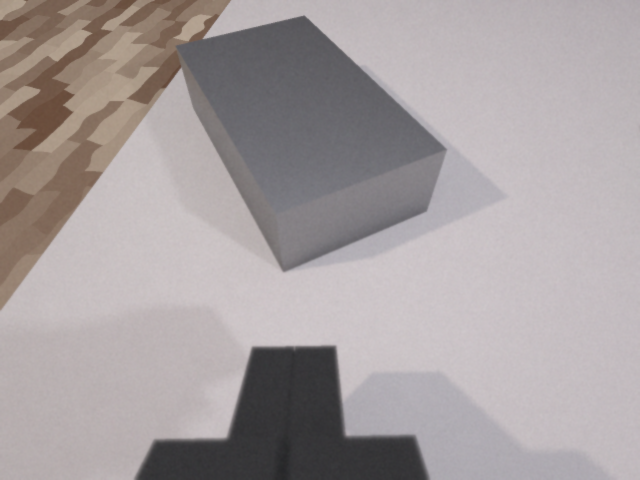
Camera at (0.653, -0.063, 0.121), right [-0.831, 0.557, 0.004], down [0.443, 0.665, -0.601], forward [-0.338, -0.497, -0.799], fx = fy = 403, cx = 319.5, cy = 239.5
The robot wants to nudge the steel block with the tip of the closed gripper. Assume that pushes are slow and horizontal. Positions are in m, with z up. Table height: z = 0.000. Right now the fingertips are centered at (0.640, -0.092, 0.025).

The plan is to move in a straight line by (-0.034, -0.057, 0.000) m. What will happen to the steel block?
It slides along with almost no turn.
